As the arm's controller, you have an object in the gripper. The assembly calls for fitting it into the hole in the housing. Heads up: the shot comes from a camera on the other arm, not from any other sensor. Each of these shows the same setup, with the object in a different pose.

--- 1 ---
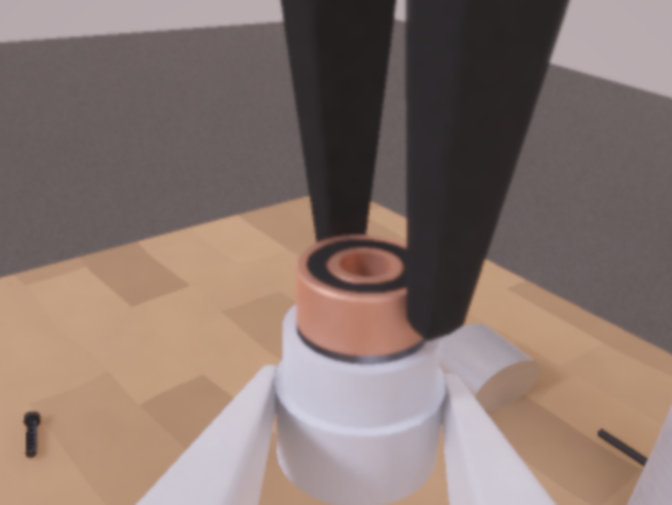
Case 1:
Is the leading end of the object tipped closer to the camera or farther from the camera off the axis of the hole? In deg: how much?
0°
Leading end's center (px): (362, 317)
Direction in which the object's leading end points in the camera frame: [-0.04, 0.83, 0.56]
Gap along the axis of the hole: 1.5 mm

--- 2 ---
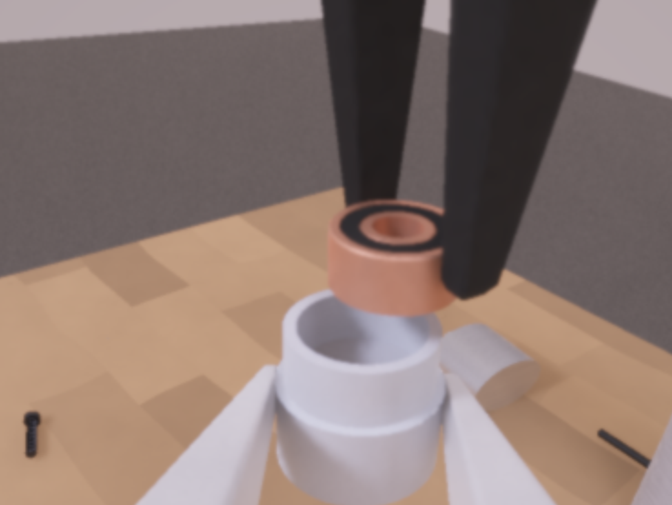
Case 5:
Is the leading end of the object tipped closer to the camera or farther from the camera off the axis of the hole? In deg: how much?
0°
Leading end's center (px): (394, 281)
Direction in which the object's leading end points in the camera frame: [-0.03, 0.83, 0.56]
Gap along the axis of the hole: 5.8 mm

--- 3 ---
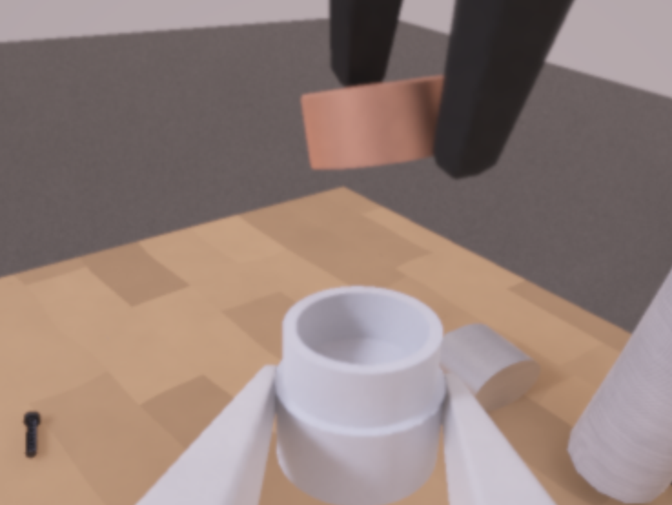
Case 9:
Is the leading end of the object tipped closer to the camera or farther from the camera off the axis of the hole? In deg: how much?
14° closer
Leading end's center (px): (386, 156)
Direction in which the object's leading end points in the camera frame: [0.13, 0.93, 0.34]
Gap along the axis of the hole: 25.1 mm

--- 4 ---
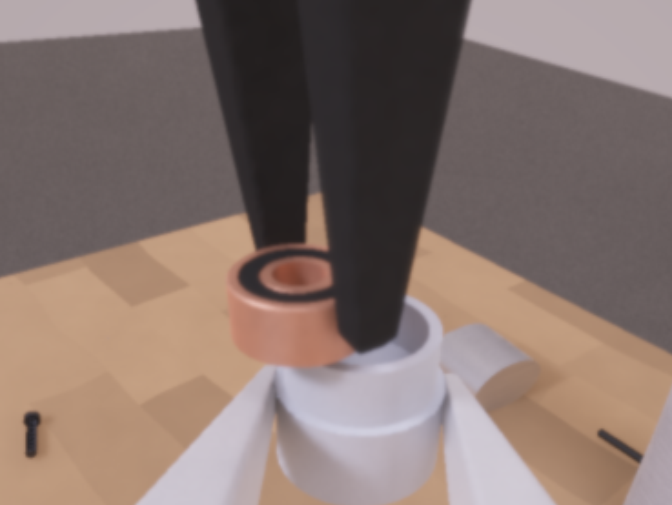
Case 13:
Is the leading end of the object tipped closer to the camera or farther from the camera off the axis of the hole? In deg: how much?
1° closer
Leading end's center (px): (300, 328)
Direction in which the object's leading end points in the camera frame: [-0.02, 0.84, 0.54]
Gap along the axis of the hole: 1.6 mm

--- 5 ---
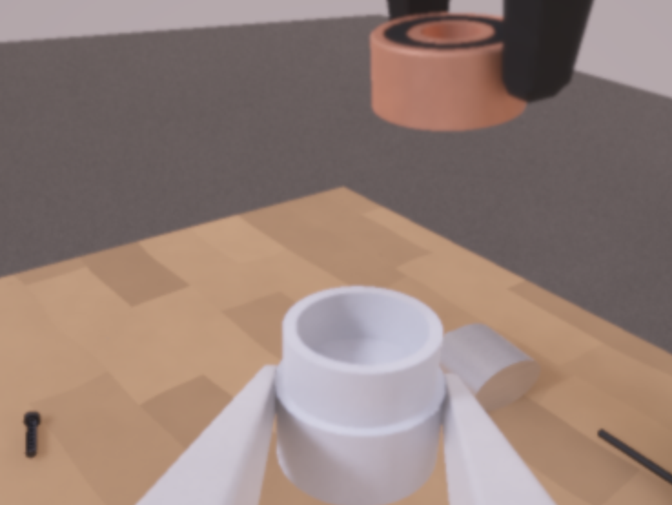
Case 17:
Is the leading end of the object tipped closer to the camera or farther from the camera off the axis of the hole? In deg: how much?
4° farther
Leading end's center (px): (448, 102)
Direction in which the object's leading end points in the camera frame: [0.04, 0.79, 0.61]
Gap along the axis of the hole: 30.9 mm
